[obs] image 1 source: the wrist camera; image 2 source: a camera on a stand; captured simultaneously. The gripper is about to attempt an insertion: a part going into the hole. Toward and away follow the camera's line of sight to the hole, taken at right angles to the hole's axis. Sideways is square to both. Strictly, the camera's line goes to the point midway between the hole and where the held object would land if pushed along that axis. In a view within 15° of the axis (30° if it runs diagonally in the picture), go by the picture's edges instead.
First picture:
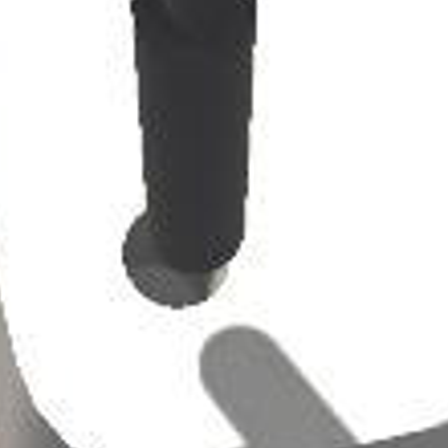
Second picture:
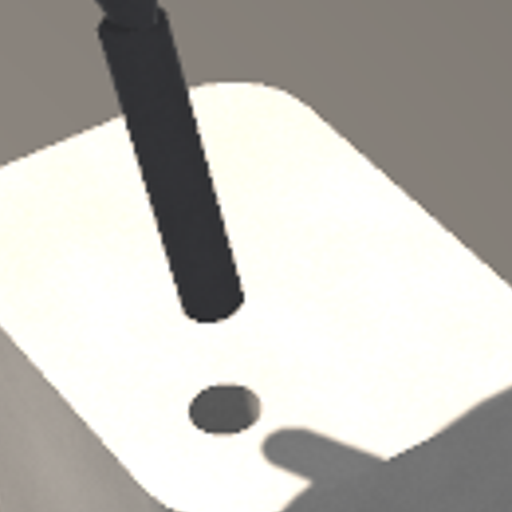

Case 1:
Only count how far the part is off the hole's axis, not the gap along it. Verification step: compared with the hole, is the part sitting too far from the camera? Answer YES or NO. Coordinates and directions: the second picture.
NO

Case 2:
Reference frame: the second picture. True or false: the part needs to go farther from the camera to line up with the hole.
True

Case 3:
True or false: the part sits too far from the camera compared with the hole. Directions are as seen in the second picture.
False

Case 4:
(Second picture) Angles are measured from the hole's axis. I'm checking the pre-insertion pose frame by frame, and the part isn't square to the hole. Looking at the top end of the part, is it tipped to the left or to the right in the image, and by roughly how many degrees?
To the left, about 8°

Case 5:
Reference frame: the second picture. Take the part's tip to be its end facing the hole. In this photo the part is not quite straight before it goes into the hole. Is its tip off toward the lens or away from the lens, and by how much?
Toward the lens, 3°
